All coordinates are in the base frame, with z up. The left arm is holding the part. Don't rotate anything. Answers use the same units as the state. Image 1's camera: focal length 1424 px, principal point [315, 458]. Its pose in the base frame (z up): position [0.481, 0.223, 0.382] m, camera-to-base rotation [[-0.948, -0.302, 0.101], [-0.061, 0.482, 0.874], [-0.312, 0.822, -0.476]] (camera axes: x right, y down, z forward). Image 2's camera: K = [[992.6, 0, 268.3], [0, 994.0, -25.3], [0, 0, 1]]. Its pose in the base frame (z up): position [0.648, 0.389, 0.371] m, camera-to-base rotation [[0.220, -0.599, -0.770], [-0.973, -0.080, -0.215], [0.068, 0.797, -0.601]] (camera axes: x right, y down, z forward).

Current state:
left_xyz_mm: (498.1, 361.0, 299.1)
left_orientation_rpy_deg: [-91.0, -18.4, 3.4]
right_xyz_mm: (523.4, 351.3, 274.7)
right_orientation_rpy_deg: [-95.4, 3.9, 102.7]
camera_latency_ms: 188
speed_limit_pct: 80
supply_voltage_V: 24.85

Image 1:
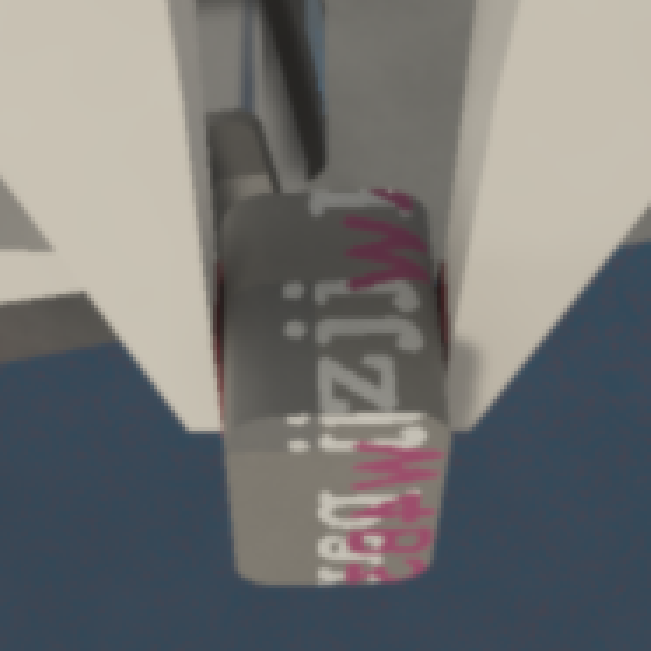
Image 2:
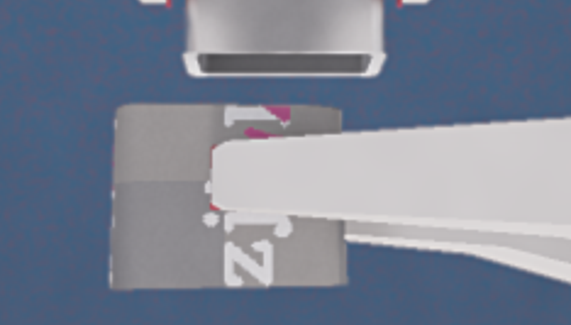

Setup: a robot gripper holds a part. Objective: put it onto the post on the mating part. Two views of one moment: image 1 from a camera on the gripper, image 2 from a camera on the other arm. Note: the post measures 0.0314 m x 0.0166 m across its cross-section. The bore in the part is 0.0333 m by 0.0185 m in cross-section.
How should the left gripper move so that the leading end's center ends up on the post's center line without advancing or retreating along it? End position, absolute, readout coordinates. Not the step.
(510.3, 354.0, 303.2)
